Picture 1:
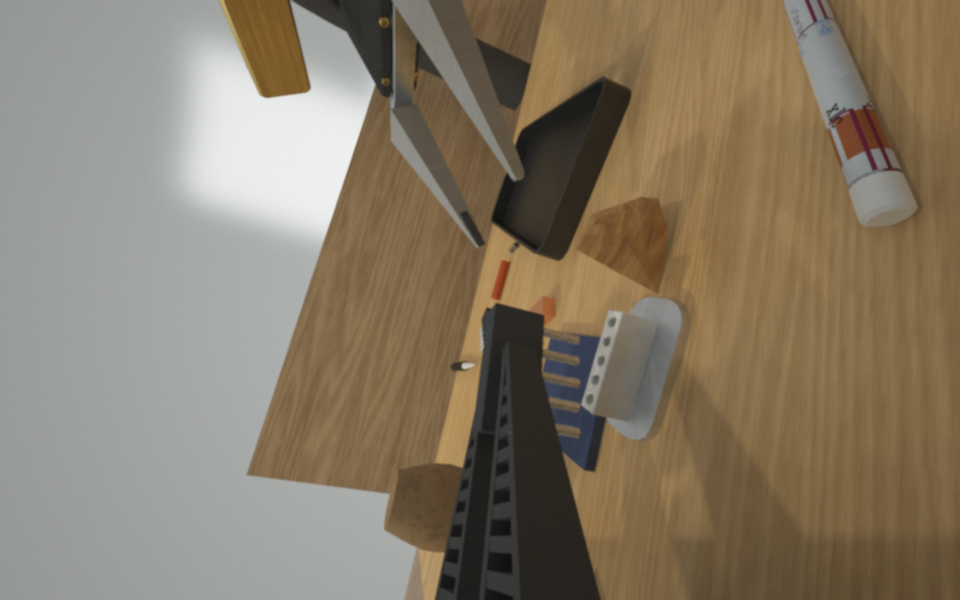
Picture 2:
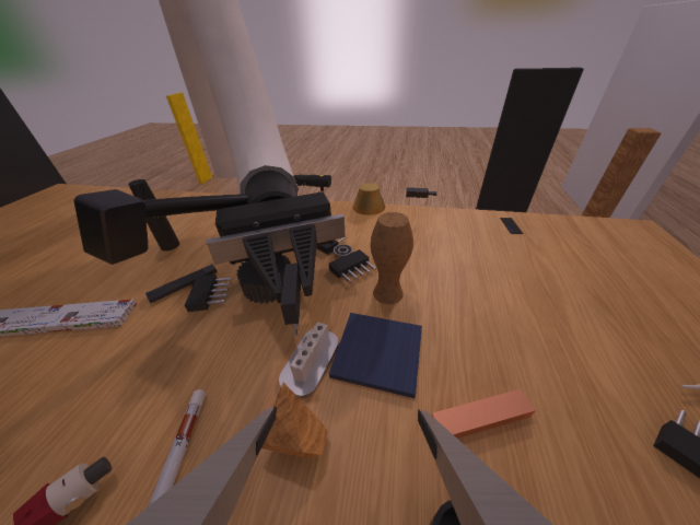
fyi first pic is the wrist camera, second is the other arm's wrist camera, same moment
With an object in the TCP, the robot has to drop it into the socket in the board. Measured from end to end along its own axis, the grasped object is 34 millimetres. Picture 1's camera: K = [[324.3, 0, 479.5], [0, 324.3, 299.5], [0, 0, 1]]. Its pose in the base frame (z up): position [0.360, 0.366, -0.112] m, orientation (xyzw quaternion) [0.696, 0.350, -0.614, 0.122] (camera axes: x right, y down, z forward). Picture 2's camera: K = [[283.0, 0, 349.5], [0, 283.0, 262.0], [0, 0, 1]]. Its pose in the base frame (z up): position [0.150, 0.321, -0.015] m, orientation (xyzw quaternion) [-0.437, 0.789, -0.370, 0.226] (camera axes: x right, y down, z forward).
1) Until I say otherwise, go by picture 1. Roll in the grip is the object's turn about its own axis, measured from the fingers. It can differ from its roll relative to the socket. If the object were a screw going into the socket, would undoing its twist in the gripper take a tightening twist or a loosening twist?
It would take a loosening twist of 12 degrees.
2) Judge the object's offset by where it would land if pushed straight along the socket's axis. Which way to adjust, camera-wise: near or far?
Far.
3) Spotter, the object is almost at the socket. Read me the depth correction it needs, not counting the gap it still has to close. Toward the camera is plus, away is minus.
-11.9 mm
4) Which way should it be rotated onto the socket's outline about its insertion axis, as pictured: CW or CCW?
CW
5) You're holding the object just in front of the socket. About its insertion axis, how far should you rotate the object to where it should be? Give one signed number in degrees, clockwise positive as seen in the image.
+28°
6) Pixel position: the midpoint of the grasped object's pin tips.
(577, 383)
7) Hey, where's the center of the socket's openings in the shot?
(600, 360)
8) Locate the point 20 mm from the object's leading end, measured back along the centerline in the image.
(524, 372)
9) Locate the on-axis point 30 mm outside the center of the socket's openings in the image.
(532, 342)
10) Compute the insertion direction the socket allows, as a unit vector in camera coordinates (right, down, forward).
[0.94, 0.26, 0.22]
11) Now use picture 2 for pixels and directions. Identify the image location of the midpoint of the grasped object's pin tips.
(296, 316)
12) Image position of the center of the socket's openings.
(309, 343)
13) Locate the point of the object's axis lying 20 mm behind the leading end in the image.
(292, 297)
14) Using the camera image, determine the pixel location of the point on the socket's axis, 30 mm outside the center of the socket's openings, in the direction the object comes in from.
(304, 317)
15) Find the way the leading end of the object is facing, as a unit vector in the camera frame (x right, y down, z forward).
[0.02, 0.79, 0.61]
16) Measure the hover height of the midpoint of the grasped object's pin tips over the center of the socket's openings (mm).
15.5 mm
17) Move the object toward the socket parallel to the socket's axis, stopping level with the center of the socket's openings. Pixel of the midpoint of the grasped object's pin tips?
(299, 329)
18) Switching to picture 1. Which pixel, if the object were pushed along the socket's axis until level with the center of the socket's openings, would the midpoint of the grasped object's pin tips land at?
(615, 392)
